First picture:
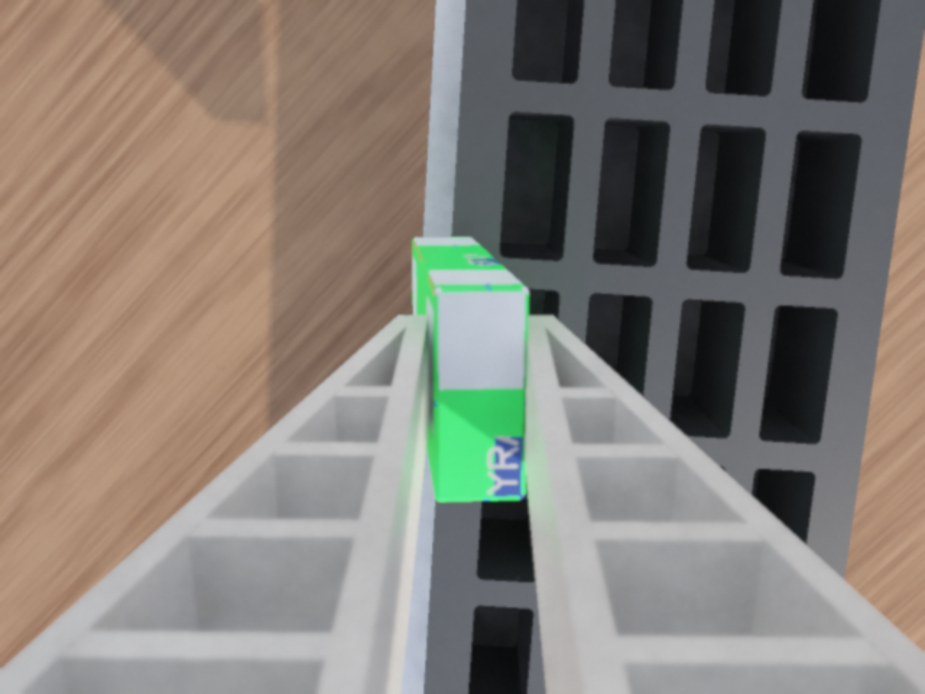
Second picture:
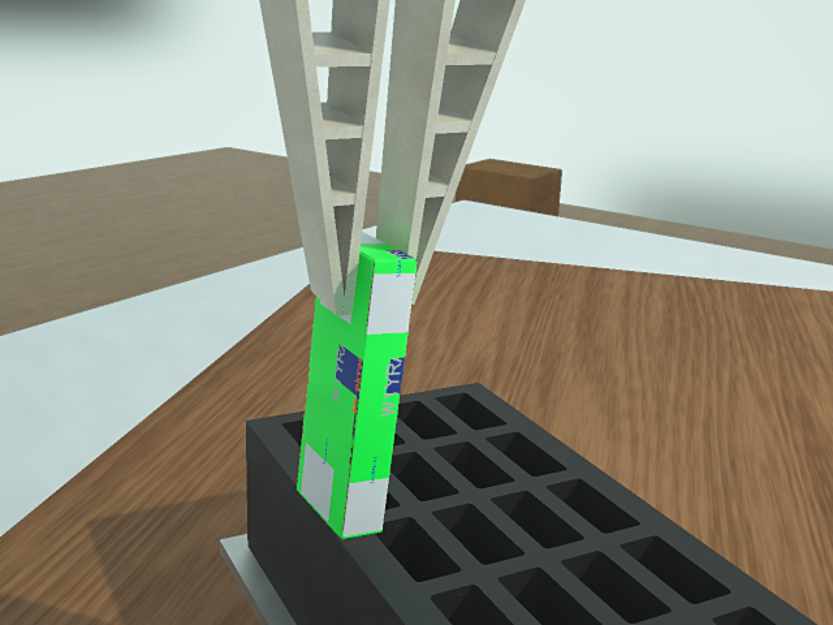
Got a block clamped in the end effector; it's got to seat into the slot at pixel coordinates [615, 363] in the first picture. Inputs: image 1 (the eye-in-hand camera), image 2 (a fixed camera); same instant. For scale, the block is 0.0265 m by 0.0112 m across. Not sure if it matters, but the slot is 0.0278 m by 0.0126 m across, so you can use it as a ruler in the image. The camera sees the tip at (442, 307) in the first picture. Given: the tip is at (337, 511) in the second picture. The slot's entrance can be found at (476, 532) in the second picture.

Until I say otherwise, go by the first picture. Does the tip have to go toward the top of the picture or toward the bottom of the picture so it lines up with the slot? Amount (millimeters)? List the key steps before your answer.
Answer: Tip at (442, 307), slot at (615, 363)
Gap along the axis ≈ 8.5 mm
Pushed straight in, it lands at (444, 301)
Its miss has a component of 62.2 px toward the top of the picture
Scale that way ≈ 5.0 px/mm
Offset = 62.2 / 5.0 = 12.4 mm
=> Down, 12.4 mm
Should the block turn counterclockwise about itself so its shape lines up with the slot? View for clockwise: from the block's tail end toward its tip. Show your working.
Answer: Across its tip, its midline runs from (415, 308) to (469, 307)
Matched to the slot, that would run from (415, 306) to (469, 309)
So it's rolled about 3° counterclockwise
=> No
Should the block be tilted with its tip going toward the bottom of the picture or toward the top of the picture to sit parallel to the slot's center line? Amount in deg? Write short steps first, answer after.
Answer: Tip at (442, 307)
50 mm back along its center line: (467, 364)
If it were straight, that would be at (432, 362)
The difference has a component of 2.7 px toward the bottom of the picture
At about 7.1 px/mm, that's 2.7 / 7.1 = 0.4 mm
Its tail end leans asin(0.4 / 50) = 0° that way
=> 0°
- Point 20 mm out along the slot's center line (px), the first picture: (631, 387)
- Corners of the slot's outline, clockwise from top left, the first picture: (589, 292), (653, 296), (639, 433), (577, 429)
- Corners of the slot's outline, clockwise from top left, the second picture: (430, 511), (471, 502), (526, 554), (483, 565)
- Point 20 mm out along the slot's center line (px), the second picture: (481, 462)
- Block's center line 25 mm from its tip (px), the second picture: (348, 418)
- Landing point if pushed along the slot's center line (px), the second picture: (337, 541)
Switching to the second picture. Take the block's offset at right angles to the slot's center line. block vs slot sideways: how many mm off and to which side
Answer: 35.4 mm, left
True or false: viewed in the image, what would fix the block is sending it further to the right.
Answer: True
